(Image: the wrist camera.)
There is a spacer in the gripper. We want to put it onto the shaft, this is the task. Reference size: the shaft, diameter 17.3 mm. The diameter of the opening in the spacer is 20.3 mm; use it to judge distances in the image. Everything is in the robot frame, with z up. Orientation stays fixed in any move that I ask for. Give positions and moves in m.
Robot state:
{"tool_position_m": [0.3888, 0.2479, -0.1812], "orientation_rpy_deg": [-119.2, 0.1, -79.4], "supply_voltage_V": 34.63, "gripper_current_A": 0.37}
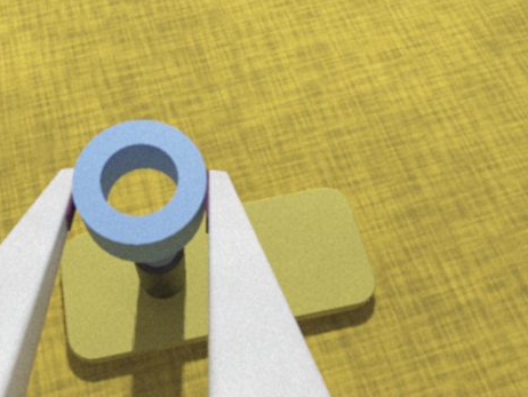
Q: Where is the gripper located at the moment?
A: [0.3888, 0.2479, -0.1812]
